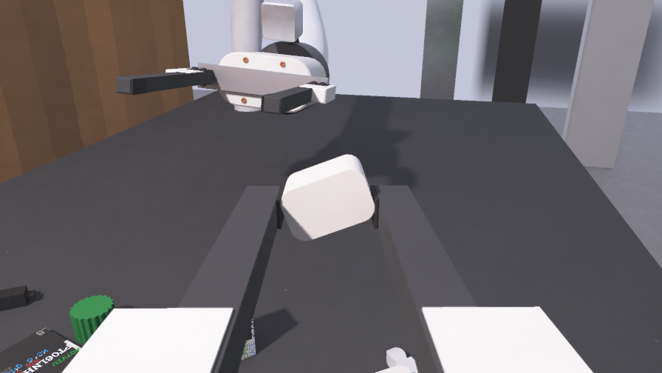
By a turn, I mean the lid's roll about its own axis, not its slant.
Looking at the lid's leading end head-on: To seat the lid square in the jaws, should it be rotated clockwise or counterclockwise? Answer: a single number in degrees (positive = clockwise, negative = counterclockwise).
-20.4

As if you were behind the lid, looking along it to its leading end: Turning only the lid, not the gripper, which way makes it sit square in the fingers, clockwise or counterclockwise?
Clockwise
